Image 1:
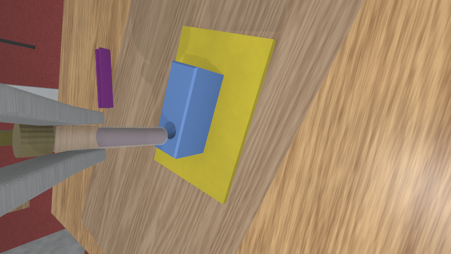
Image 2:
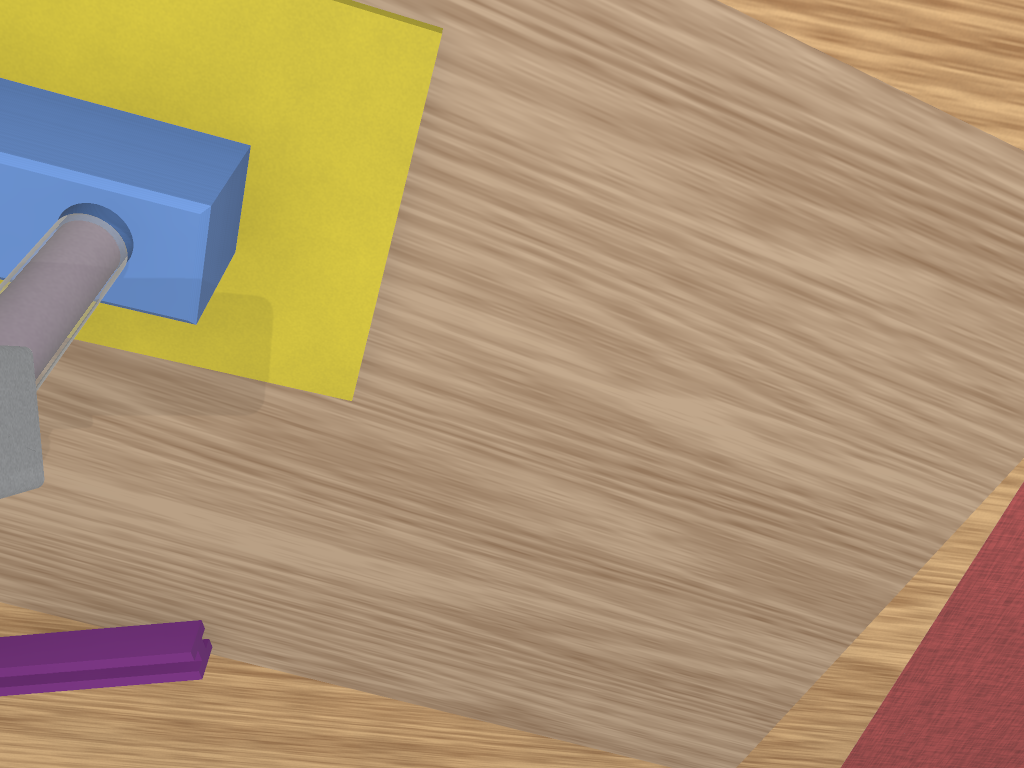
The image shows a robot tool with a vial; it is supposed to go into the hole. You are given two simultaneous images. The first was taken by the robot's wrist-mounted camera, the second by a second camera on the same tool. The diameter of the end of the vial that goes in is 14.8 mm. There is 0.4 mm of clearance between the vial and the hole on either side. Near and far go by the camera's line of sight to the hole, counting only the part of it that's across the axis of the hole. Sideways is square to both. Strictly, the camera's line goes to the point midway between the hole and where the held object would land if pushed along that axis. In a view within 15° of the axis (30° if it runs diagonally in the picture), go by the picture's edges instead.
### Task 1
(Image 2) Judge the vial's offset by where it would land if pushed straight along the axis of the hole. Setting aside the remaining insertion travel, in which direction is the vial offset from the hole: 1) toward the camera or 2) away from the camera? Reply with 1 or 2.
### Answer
1
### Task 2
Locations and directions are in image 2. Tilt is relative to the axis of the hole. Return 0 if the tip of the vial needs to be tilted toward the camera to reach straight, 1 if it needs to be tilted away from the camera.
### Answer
1
